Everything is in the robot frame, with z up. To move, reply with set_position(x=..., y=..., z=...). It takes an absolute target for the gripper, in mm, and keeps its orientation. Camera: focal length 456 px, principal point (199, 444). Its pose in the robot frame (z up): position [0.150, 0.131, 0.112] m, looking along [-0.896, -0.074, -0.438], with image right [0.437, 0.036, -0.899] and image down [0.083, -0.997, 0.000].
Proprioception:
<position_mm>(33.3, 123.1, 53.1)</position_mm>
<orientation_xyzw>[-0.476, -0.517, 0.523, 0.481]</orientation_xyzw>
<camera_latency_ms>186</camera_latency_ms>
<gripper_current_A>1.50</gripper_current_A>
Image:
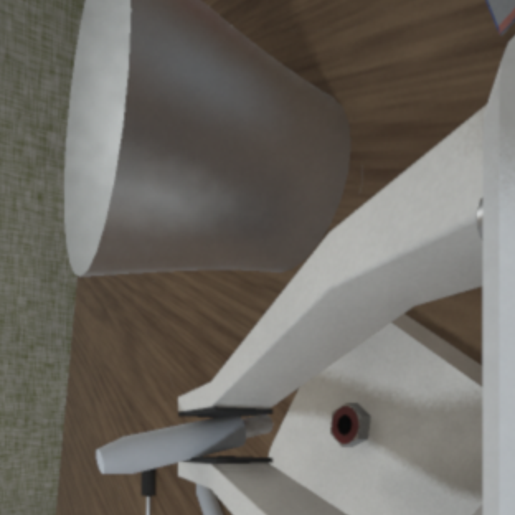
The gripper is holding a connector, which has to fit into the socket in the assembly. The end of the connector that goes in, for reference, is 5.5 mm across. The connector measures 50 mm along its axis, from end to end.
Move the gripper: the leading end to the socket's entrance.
set_position(x=41.9, y=123.3, z=32.3)
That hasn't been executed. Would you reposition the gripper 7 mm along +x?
set_position(x=40.3, y=123.1, z=53.1)
